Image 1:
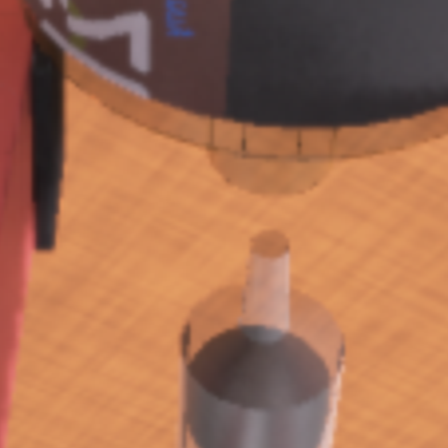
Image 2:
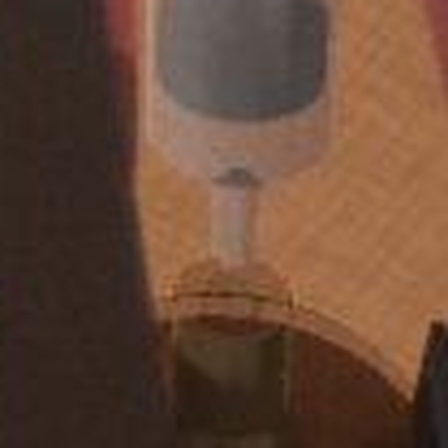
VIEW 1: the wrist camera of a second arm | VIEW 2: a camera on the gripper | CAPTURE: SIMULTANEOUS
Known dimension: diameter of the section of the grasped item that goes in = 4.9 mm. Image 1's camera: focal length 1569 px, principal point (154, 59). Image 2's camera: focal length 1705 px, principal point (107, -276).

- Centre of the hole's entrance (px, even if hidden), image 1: (270, 154)
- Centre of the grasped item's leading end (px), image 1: (270, 244)
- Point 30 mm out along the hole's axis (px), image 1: (254, 353)
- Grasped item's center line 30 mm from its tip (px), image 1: (254, 429)
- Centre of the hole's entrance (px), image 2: (232, 294)
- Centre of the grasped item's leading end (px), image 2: (234, 252)
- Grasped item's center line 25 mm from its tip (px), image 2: (241, 37)
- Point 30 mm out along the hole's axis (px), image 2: (241, 47)
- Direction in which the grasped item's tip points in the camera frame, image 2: [0.00, 0.91, 0.42]
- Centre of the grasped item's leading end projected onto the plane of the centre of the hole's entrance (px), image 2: (231, 321)
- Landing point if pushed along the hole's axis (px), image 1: (275, 181)
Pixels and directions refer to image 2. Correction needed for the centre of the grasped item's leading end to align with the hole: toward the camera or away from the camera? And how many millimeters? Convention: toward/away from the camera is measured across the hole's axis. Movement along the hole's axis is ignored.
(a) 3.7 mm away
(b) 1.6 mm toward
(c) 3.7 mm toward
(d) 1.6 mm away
a
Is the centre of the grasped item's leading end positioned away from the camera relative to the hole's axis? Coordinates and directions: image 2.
No
